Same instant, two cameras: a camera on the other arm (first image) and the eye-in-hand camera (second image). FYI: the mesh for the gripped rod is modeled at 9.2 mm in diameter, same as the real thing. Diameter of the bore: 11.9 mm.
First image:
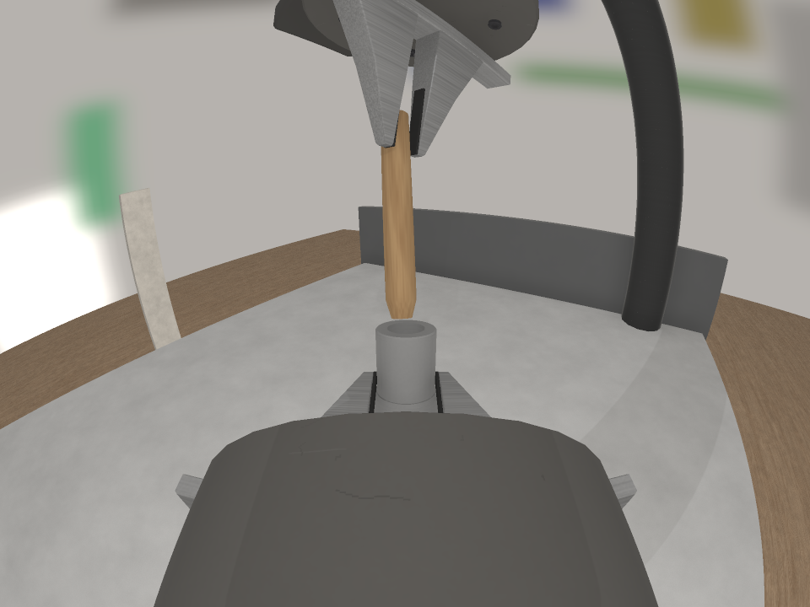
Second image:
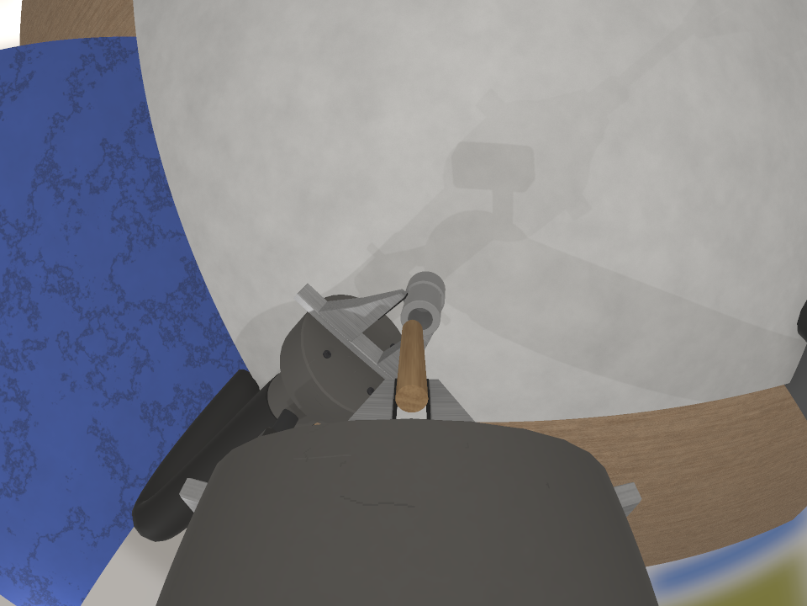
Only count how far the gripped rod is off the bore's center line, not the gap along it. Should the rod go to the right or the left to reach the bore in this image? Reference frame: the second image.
The right
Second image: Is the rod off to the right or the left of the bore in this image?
The left
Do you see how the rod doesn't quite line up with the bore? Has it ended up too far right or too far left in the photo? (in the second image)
It's ended up too far left.
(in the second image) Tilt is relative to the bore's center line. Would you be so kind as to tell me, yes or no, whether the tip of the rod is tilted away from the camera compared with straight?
Yes
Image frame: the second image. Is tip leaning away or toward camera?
away
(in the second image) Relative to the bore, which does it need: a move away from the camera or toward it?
toward
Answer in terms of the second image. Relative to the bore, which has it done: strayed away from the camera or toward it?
away
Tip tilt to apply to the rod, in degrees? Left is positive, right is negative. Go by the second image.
-4°
